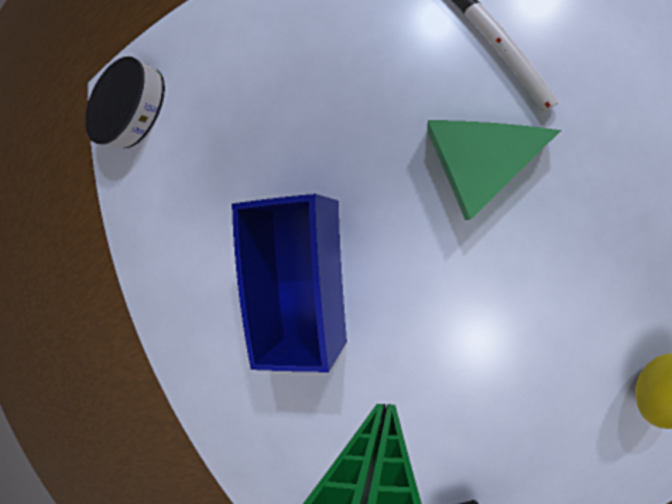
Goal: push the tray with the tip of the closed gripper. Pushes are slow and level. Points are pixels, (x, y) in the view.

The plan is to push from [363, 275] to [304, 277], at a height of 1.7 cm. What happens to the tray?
It slides along with almost no turn.
